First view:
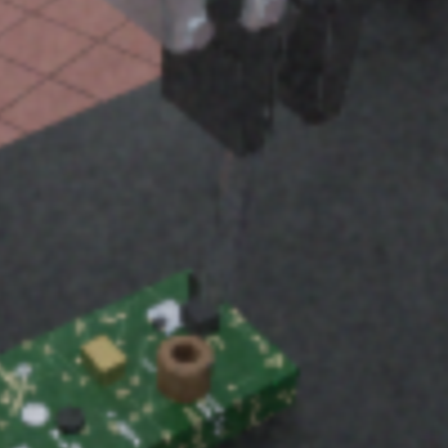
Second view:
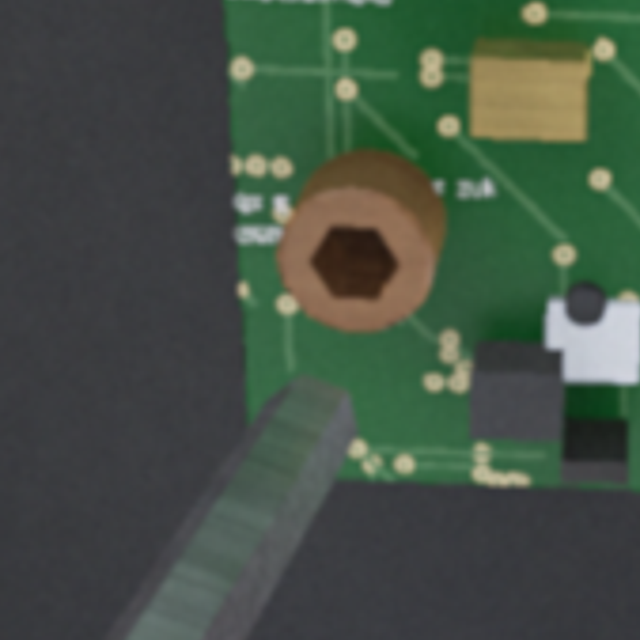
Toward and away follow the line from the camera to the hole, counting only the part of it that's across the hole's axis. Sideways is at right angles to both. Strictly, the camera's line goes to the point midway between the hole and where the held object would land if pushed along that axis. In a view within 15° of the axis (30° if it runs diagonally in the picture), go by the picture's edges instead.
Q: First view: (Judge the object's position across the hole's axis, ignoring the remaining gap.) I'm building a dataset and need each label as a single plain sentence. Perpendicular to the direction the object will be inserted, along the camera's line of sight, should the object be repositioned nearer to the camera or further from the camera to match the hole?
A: It should be repositioned nearer to the camera.
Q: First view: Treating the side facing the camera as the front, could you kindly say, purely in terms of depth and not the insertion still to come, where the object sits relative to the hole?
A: Behind it
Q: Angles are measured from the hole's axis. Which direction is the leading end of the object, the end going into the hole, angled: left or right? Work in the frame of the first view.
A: left
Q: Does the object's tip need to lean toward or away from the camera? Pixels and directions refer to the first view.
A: It needs to lean toward the camera.
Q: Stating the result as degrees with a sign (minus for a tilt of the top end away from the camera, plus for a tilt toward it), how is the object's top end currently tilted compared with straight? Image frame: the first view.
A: +5°
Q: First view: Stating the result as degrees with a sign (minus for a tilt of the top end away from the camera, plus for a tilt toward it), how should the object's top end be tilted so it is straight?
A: -5°
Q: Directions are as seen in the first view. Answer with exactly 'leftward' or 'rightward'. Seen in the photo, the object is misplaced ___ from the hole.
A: rightward
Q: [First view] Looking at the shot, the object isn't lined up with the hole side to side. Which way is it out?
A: Right
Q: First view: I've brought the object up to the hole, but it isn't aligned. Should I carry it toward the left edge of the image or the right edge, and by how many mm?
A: The left edge, 5 mm
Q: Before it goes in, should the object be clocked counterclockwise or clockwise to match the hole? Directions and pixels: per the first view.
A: counterclockwise
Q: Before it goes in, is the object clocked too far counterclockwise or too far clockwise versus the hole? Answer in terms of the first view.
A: clockwise
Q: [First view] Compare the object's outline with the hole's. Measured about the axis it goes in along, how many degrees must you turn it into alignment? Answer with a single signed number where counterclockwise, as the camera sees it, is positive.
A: +18 degrees
